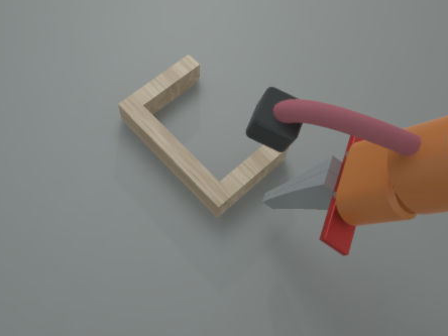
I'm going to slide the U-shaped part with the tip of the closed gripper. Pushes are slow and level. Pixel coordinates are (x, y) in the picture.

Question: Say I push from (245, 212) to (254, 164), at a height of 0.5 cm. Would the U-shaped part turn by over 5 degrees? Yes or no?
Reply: Yes
